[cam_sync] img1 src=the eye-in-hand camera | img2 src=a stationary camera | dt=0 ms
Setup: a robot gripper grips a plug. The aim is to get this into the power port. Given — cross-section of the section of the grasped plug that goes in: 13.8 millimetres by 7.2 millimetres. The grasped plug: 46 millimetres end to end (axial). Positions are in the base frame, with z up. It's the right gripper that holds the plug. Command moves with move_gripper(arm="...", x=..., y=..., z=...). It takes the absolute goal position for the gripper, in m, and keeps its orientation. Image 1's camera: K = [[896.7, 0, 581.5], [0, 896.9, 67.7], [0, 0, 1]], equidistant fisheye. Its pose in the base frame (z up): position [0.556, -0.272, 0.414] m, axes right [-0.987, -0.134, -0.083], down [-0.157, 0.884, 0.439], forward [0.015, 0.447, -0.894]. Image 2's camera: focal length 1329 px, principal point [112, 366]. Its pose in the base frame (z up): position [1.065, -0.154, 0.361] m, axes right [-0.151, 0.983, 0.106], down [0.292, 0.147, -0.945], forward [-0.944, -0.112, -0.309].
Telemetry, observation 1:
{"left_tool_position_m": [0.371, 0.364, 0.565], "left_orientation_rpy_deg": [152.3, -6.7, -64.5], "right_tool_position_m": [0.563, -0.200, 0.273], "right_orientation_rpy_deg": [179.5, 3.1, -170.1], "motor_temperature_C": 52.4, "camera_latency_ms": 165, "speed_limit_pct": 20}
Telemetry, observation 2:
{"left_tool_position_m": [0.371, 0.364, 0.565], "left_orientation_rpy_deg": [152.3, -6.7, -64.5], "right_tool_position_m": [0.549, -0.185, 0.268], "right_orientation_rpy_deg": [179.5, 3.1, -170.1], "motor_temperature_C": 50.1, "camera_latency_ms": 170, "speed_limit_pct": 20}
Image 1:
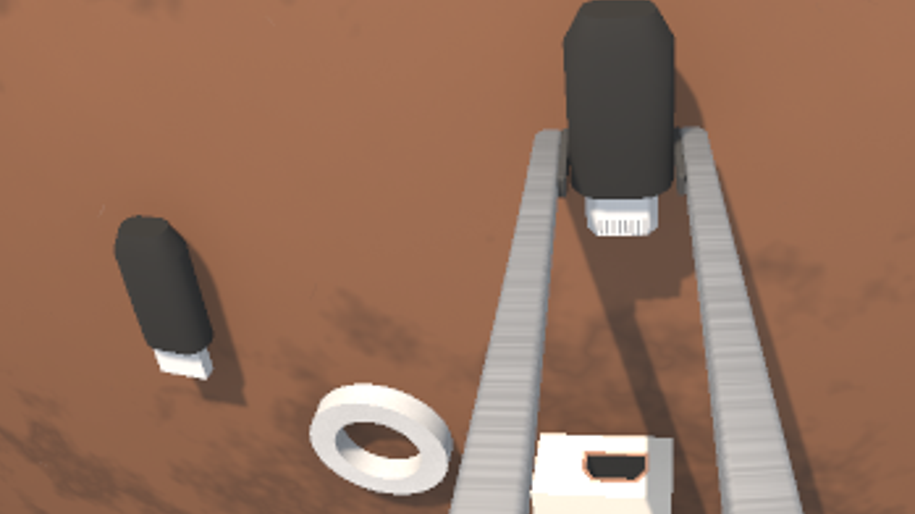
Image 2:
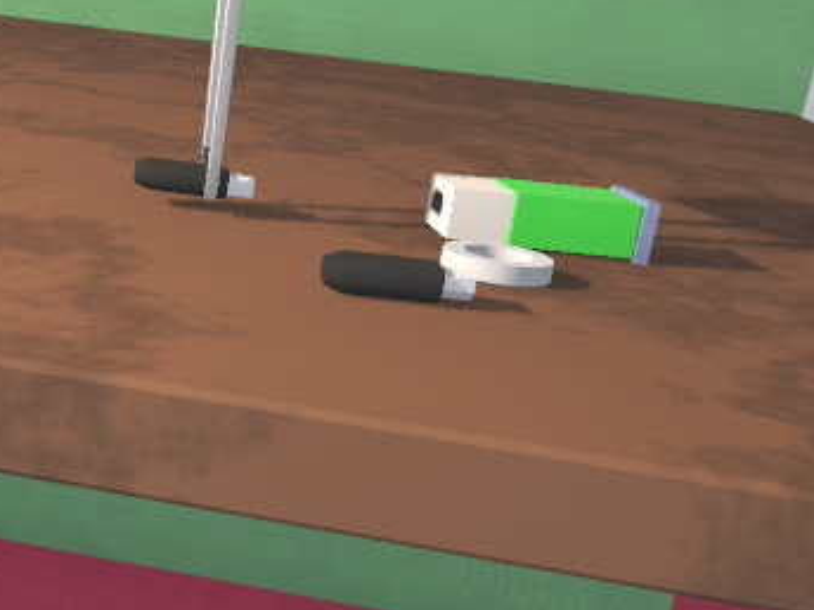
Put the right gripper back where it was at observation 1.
move_gripper(arm="right", x=0.563, y=-0.200, z=0.273)

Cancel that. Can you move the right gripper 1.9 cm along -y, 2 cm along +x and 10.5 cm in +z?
move_gripper(arm="right", x=0.569, y=-0.204, z=0.373)

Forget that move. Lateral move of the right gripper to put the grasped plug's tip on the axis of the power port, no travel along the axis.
move_gripper(arm="right", x=0.551, y=-0.185, z=0.270)
